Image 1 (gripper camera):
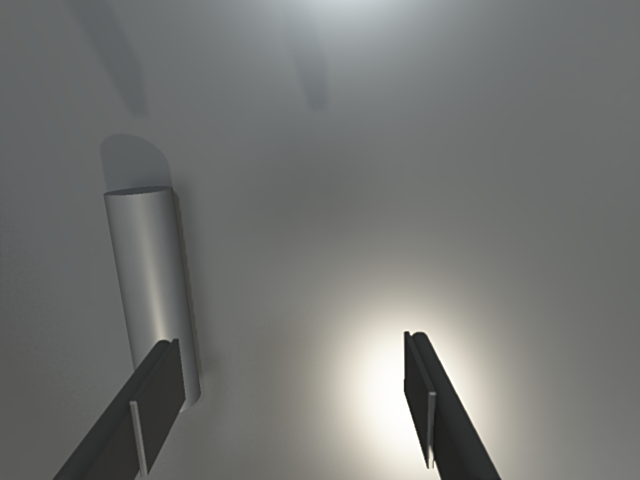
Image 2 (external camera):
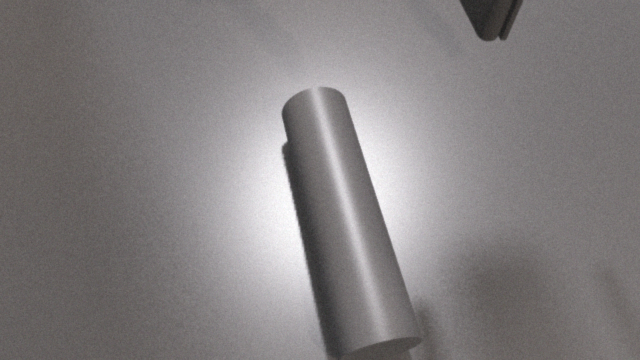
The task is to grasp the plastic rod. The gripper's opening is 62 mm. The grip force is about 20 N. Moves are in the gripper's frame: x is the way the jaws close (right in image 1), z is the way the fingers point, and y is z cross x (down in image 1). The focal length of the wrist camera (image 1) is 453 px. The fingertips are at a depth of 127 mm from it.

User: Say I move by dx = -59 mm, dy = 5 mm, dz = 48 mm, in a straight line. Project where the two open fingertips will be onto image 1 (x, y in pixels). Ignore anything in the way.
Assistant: [67, 320] and [226, 315]

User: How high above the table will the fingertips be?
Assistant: 45 mm

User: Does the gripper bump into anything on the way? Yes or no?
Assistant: No

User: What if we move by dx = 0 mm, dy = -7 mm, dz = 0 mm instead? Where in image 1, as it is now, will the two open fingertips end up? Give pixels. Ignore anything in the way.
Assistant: [180, 347] and [403, 339]

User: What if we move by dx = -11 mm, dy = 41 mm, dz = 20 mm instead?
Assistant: [180, 447] and [358, 442]

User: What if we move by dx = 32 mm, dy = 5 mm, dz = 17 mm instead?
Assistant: [299, 352] and [493, 346]
